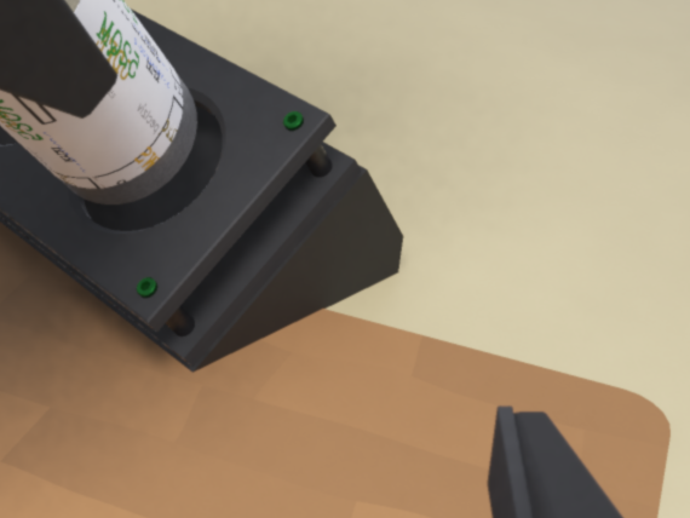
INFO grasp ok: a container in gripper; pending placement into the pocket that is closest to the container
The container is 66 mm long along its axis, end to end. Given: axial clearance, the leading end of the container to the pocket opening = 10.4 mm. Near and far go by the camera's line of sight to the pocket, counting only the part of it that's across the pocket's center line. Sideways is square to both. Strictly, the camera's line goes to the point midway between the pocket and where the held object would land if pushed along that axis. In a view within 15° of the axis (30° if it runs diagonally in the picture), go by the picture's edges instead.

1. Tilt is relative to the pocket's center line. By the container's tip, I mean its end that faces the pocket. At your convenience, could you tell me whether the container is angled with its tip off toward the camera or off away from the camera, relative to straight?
Away
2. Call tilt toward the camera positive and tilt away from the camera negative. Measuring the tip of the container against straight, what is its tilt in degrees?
-12°
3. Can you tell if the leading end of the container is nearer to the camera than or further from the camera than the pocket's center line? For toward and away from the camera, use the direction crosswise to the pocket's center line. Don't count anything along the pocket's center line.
nearer
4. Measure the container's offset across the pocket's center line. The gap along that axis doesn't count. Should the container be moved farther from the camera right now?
Yes
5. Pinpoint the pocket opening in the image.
(145, 157)
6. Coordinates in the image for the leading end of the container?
(127, 137)
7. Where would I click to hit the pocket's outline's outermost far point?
(110, 115)
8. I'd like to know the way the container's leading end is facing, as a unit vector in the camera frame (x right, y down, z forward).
[0.25, 0.30, 0.92]
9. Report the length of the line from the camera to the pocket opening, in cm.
25.3 cm
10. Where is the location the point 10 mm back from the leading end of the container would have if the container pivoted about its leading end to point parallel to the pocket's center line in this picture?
(103, 107)
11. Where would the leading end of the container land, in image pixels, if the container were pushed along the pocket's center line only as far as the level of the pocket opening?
(151, 166)
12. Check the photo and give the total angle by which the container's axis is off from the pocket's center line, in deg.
12°
